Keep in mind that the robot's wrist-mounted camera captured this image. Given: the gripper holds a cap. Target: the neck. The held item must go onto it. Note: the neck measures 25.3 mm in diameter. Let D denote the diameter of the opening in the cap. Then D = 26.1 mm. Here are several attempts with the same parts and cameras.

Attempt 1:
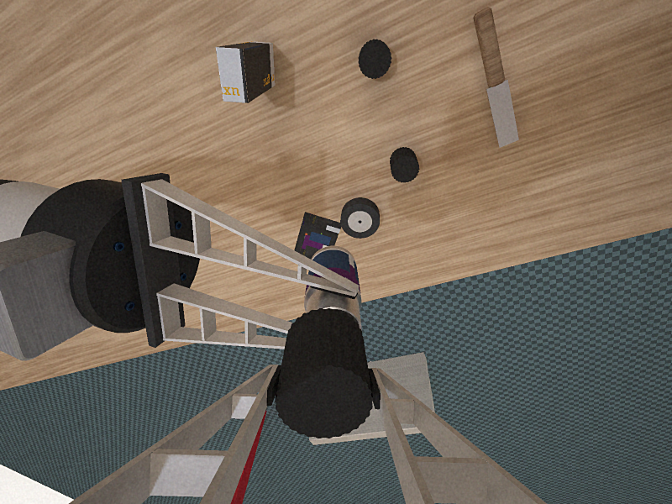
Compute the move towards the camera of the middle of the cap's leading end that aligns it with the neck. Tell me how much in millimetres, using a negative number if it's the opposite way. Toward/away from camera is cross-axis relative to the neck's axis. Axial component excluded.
-1
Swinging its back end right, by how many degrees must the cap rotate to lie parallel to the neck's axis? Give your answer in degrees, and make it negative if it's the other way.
-1.1
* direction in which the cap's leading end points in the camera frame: [-0.02, -0.38, 0.92]

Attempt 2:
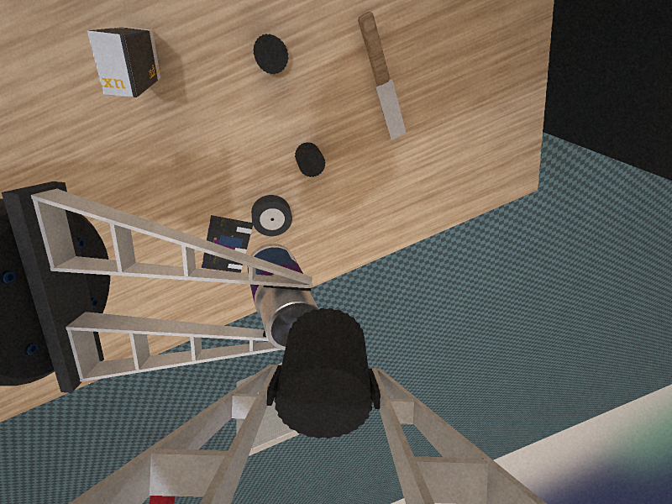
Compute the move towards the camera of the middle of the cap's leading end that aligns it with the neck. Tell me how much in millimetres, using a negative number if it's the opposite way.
3
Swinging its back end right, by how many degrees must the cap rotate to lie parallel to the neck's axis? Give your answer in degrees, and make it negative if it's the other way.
18.6
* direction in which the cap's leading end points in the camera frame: [0.00, -0.40, 0.91]

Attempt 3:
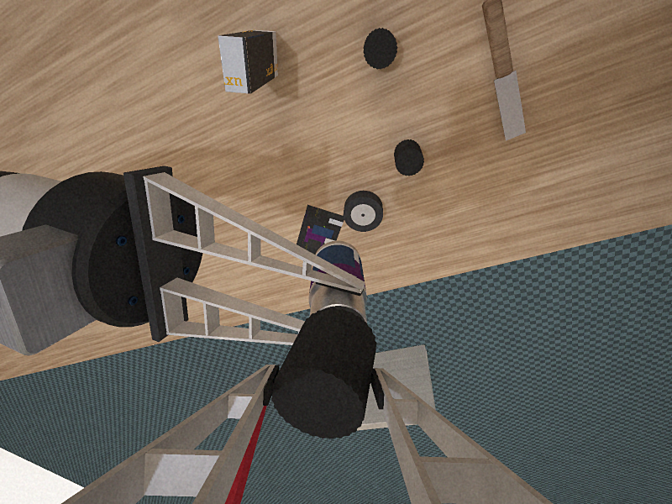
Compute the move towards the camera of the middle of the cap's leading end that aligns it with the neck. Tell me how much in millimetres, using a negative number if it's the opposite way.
0
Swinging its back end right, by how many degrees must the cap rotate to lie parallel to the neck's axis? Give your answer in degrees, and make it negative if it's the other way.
13.1
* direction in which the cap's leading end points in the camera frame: [0.23, -0.42, 0.88]

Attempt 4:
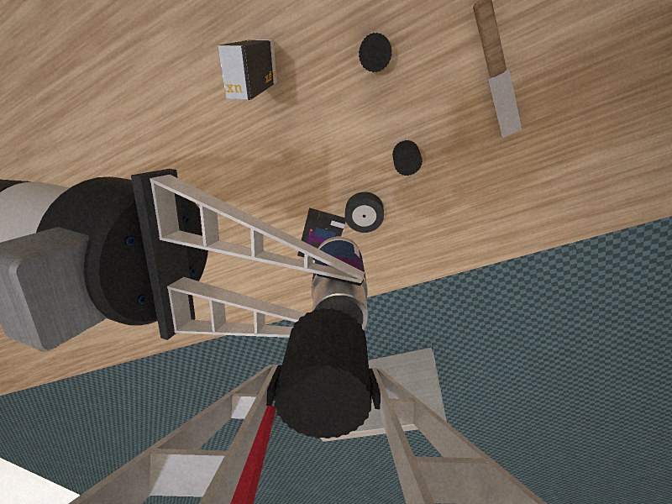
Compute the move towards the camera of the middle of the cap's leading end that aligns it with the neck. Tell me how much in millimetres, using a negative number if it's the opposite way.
3
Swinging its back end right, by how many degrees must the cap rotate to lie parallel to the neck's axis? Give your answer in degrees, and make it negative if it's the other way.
1.8
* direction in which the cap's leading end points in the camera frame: [0.03, -0.38, 0.92]

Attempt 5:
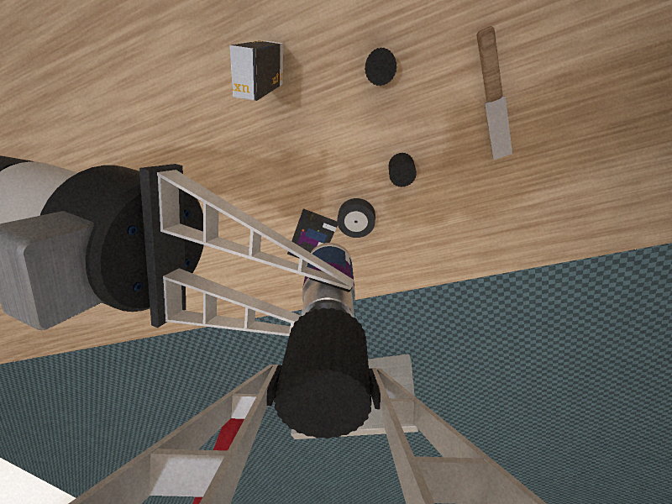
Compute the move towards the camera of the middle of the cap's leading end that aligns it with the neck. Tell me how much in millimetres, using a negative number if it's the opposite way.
-5
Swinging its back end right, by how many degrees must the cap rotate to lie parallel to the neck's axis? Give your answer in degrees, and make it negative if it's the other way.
1.6
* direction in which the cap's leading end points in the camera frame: [0.03, -0.42, 0.91]

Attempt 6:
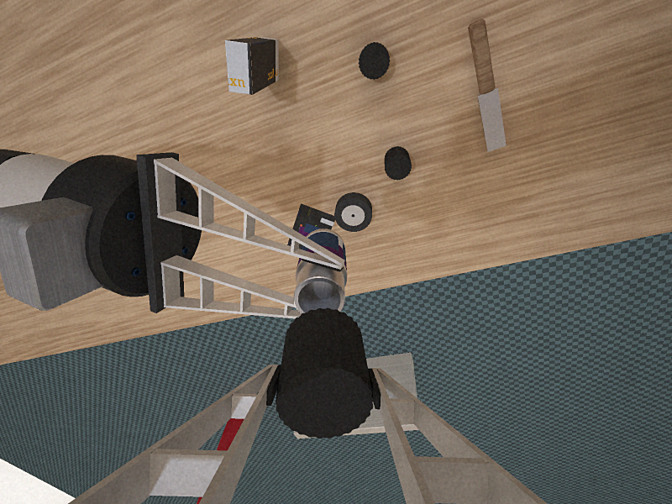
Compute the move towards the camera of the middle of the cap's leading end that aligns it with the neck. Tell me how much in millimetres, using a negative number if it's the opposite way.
1
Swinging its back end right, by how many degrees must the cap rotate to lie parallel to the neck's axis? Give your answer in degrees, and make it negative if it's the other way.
-2.6
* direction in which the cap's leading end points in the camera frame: [-0.05, -0.40, 0.91]

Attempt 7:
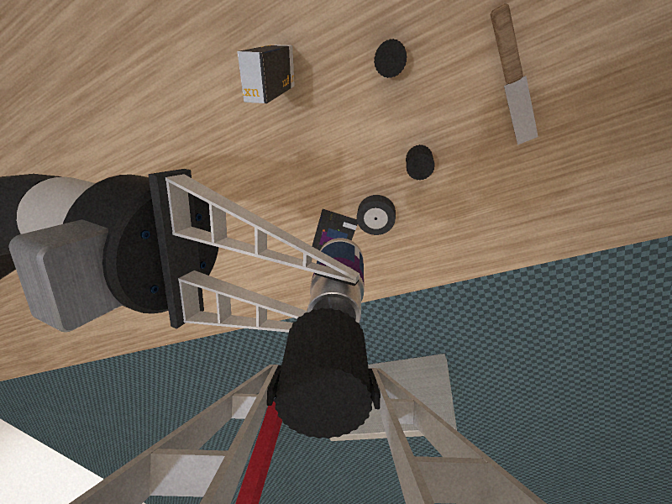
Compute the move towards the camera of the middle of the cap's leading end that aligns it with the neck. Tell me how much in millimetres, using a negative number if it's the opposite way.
-1
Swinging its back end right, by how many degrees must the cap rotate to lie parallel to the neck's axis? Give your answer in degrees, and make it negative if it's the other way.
-3.8
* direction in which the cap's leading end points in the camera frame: [0.00, -0.40, 0.91]
